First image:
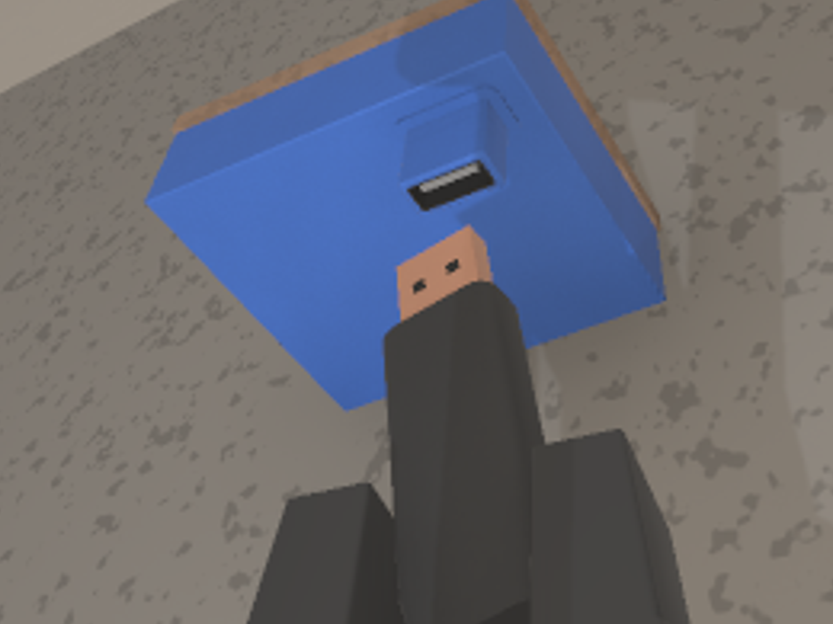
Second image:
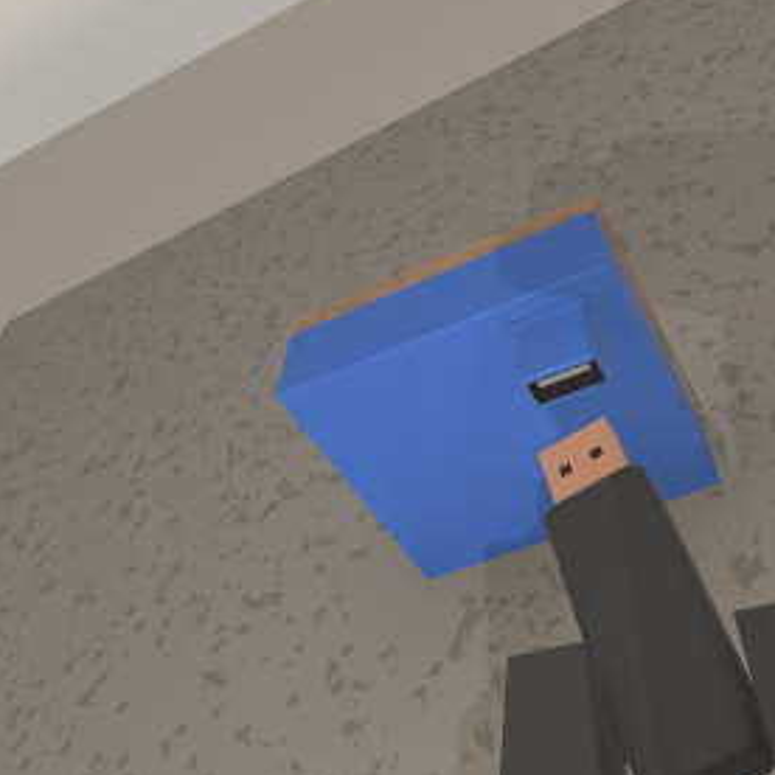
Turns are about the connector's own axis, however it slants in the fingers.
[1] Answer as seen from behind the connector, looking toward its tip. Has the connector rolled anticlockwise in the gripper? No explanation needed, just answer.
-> yes
